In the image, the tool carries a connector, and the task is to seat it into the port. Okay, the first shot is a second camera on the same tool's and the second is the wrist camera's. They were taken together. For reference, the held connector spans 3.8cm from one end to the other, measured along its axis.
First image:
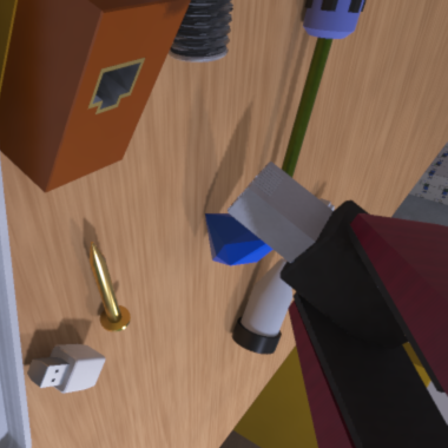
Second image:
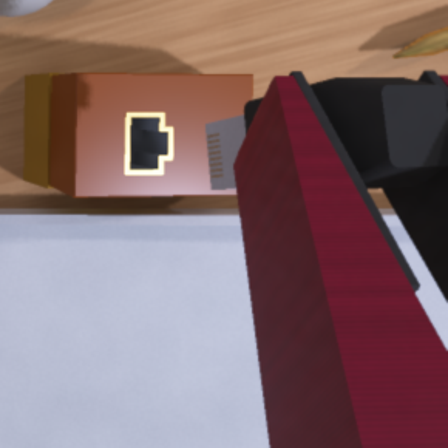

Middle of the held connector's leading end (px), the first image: (248, 185)
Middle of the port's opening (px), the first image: (116, 82)
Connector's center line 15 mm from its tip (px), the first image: (312, 237)
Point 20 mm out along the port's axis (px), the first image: (188, 139)
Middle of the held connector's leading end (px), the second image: (223, 156)
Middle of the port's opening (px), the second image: (144, 143)
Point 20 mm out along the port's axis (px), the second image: (185, 150)
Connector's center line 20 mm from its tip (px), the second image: (307, 143)
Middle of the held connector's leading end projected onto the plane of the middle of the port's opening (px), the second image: (143, 143)
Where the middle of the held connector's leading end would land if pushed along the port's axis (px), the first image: (117, 81)
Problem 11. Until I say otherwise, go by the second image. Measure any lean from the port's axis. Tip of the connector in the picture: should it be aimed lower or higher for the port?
higher
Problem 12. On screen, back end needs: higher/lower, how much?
Lower, 11°
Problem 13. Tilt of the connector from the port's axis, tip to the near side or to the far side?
Near side
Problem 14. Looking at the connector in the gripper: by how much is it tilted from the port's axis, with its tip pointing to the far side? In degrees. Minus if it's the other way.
-5
